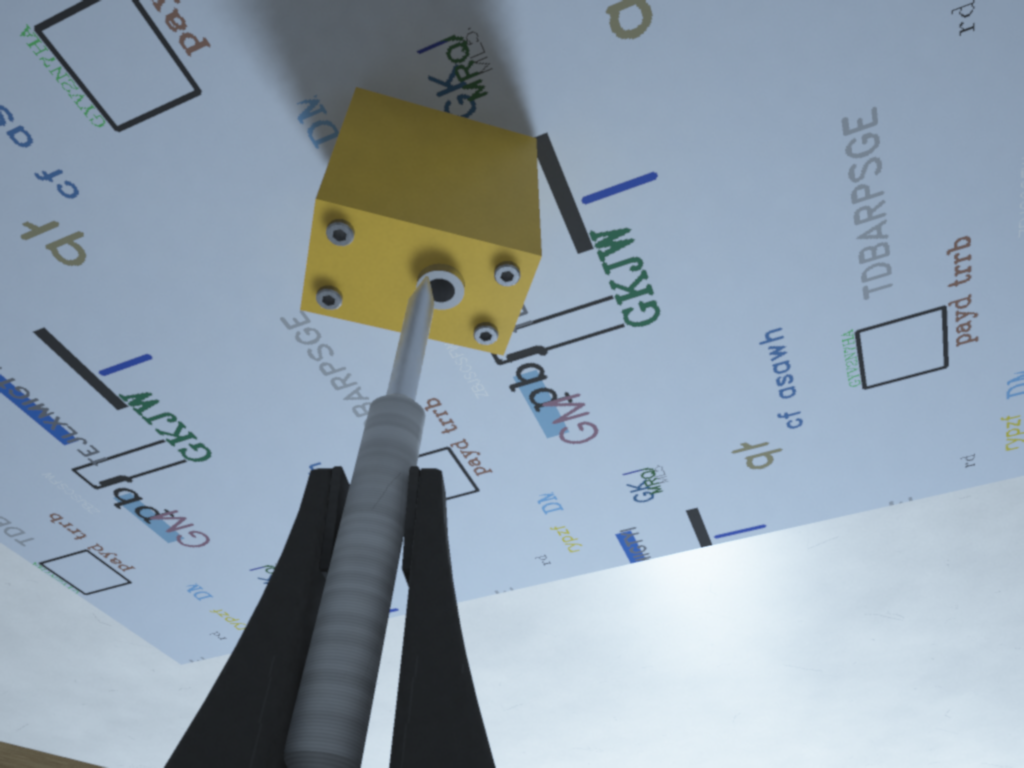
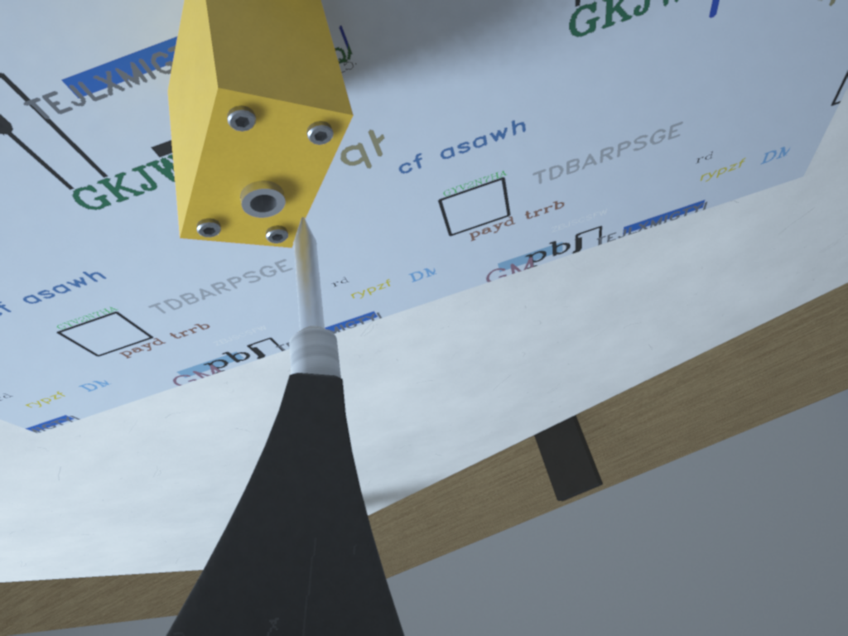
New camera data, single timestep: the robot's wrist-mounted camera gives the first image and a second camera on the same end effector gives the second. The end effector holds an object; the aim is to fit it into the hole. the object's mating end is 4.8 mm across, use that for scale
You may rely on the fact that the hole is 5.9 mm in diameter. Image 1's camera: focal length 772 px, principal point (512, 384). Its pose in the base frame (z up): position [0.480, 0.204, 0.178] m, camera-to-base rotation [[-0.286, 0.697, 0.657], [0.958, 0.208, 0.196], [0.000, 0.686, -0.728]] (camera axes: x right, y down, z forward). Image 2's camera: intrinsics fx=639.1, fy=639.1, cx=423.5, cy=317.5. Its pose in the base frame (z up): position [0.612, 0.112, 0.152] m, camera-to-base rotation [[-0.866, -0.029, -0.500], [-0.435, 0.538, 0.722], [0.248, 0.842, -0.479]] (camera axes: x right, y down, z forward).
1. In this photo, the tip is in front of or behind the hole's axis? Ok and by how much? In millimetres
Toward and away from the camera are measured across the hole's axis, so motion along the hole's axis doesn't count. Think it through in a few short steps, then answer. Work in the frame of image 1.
Image 1: tip at (427, 277), hole at (440, 290)
Image 2: tip at (303, 218), hole at (263, 203)
Let g be the gap along the axis, d the offset away from image 1's camera, and s the offset to the right in image 1
s ≈ -2.8 mm
In image 1 it looks -2.1 mm out along the axis: 0.6 g + 0.8 d + 0.01 s = -2.1
In image 2 it looks 4.1 mm out along the axis: 0.75 g - 0.16 d + 0.64 s = 4.1
Solving: g = 6.3 mm, d = -7.3 mm
=> 7.3 mm in front

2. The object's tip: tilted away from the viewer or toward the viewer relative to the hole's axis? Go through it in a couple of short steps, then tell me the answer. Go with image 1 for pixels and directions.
If it were straight, the object would be seen about 36° from end-on
It's seen about 42° from end-on
Its tail end leans 42 - 36 = 6° away from the viewer, so its tip points toward the viewer
=> Toward

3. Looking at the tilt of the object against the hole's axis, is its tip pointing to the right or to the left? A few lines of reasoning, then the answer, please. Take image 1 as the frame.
Tip at (427, 277)
50 mm back along its center line: (377, 506)
If it were straight, that would be at (398, 487)
The difference has a component of 19.2 px to the left
At about 7.14 px/mm, that's 19.2 / 7.14 = 2.7 mm
Its tail end leans asin(2.7 / 50) = 3° that way, so its tip points to the right
=> Right
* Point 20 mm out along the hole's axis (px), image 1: (432, 356)
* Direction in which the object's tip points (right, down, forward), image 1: [0.07, -0.75, 0.66]
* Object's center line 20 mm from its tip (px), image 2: (309, 289)
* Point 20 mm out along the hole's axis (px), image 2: (275, 276)
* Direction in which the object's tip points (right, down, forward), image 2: [-0.17, -0.81, 0.56]
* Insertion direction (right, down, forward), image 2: [-0.25, -0.84, 0.48]
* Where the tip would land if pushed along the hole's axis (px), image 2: (298, 196)
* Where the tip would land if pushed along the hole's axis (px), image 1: (429, 257)
